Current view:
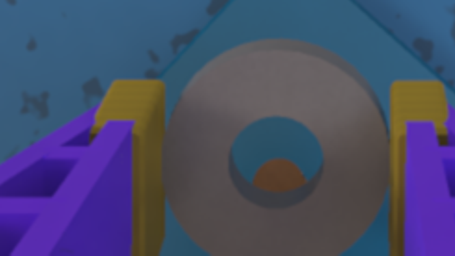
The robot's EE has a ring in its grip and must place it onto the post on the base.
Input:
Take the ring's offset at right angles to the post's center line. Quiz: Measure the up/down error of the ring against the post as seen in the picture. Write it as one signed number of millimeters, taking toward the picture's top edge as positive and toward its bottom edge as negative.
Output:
+4 mm

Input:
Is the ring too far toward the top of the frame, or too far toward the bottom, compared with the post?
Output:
Too far toward the top

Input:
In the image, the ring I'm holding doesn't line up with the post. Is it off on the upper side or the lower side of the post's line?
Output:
upper

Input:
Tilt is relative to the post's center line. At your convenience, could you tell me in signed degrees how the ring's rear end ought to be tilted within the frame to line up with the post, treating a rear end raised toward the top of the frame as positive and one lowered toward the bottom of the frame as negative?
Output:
+30°

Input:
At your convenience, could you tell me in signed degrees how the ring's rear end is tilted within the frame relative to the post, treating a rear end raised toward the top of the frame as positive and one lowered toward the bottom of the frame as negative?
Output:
-30°

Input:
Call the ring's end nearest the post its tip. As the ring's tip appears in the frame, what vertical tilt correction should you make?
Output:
Tip tilted down
